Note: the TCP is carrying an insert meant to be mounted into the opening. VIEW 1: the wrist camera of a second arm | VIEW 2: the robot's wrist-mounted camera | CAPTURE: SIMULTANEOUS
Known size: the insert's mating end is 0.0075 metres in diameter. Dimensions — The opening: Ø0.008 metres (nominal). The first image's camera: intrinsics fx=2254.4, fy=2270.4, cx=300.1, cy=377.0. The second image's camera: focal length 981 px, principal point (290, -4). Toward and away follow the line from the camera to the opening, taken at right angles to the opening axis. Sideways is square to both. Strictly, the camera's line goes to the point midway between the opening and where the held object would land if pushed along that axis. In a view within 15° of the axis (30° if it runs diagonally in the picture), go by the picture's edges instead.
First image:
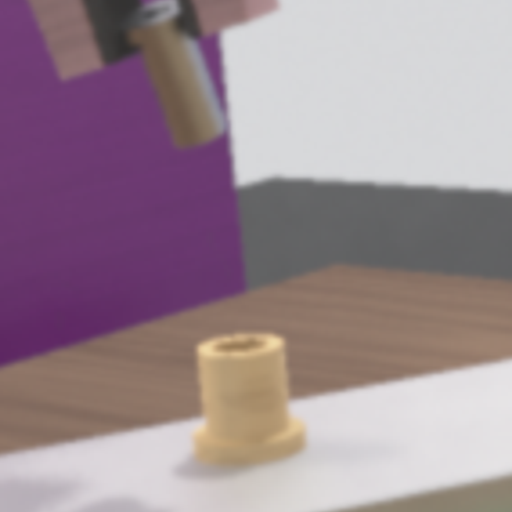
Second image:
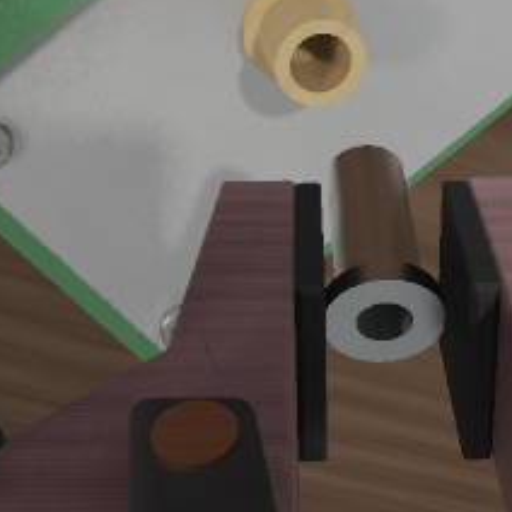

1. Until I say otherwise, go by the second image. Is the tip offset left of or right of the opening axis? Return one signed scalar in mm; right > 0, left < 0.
-2.2
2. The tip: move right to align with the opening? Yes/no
Yes
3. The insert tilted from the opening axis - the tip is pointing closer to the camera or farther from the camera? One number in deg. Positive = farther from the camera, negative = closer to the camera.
-8
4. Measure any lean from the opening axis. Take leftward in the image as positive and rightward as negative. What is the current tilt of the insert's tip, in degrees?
-16°
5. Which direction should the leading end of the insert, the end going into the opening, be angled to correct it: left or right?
left
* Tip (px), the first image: (200, 134)
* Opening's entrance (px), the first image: (240, 345)
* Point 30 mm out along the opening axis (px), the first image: (217, 124)
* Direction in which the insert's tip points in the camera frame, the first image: [0.33, 0.85, 0.41]
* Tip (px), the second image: (365, 174)
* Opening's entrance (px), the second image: (321, 63)
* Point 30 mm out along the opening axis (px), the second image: (393, 177)
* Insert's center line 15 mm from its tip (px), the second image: (381, 298)
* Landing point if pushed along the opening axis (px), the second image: (301, 65)
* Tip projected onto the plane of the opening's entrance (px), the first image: (222, 346)
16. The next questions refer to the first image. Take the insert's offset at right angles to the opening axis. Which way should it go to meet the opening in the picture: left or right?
Right
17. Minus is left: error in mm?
-2.3 mm
